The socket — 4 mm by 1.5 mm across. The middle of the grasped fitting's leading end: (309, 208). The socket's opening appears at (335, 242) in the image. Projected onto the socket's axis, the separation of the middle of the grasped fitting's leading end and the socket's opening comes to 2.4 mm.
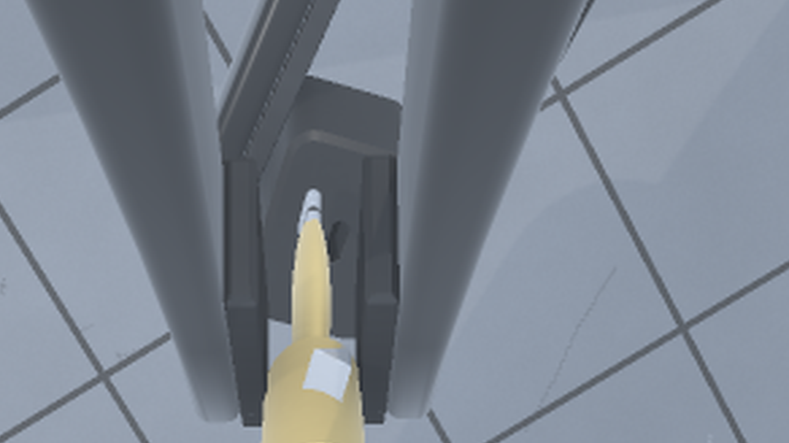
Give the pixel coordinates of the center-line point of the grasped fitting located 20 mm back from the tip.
(310, 313)
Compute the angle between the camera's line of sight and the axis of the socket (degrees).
22
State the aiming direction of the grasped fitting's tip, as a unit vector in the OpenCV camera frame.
[0.02, -0.61, 0.79]
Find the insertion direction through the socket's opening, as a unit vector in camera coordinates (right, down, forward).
[-0.01, -0.58, 0.82]
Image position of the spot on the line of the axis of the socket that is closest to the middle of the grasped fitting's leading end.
(337, 252)
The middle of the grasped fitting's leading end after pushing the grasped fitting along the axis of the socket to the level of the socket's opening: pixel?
(308, 198)
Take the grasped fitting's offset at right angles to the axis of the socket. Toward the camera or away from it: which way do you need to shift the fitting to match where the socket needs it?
Away
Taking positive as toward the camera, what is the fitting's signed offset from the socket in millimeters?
+4.4 mm
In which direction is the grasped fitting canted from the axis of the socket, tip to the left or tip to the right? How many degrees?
2° right
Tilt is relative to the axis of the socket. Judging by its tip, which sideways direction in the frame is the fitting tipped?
Right
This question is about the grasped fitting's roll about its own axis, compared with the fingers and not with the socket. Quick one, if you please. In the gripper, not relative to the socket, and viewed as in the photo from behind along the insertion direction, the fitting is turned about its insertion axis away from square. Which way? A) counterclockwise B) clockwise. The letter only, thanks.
B
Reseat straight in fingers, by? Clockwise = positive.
-16°
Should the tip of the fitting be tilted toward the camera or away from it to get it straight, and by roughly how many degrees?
Away from the camera, 2°
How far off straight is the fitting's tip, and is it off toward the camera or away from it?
2°, toward the camera
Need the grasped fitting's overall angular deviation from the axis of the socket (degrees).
3
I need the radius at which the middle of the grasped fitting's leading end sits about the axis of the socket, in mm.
4.8
